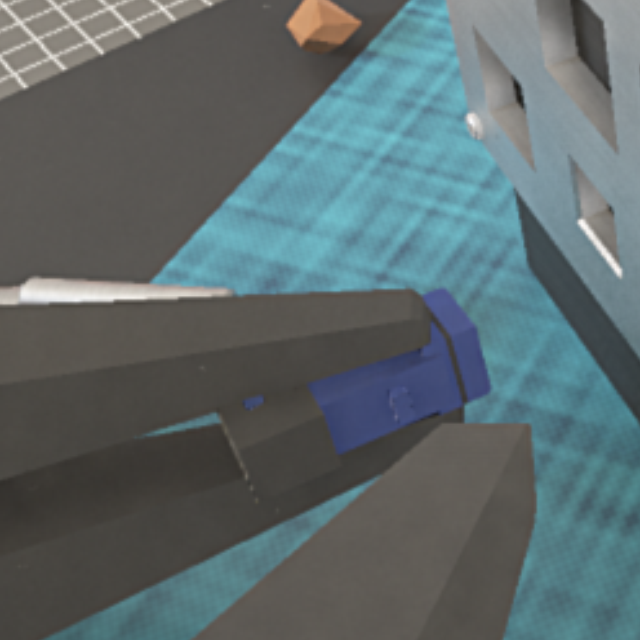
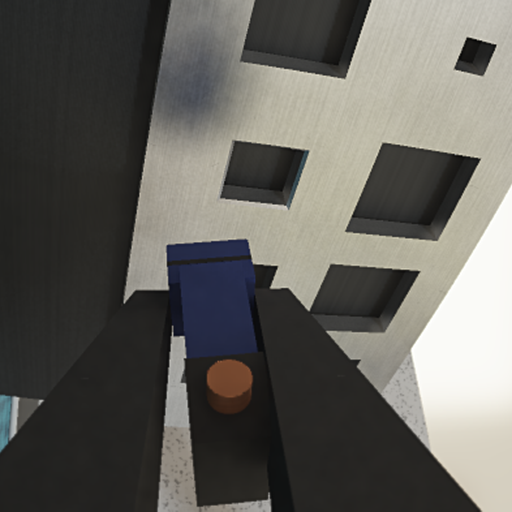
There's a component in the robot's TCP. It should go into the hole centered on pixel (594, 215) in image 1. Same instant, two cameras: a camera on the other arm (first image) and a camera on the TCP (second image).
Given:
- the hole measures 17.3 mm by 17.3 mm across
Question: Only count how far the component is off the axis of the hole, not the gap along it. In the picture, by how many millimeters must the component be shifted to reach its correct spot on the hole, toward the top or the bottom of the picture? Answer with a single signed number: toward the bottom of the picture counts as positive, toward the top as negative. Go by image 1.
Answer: -12.1 mm
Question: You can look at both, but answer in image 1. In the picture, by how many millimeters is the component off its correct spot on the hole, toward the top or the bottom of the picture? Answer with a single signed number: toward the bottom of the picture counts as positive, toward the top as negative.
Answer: +12.1 mm
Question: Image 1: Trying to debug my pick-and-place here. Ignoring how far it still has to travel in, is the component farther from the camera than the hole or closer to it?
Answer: Farther
